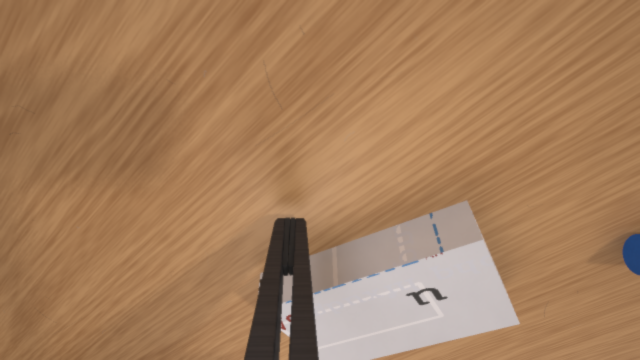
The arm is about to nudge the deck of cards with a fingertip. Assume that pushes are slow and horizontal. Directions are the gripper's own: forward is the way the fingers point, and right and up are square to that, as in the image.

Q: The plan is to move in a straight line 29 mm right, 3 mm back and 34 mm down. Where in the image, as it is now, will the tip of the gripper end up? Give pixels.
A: [364, 276]

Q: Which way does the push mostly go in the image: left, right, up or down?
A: right

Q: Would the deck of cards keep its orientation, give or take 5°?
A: Yes

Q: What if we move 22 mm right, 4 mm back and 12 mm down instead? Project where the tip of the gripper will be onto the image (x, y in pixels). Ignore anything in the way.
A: [349, 248]

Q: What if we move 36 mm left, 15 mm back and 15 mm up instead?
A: [170, 231]

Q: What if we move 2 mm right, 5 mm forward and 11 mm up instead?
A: [296, 191]

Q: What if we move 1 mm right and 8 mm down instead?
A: [294, 234]

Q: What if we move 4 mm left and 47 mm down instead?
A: [288, 284]
